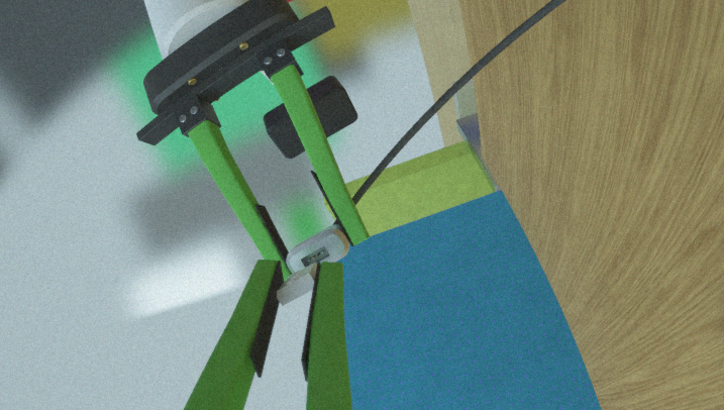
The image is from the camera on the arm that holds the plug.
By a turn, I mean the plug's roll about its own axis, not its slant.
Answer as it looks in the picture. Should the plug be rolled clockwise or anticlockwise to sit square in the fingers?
clockwise
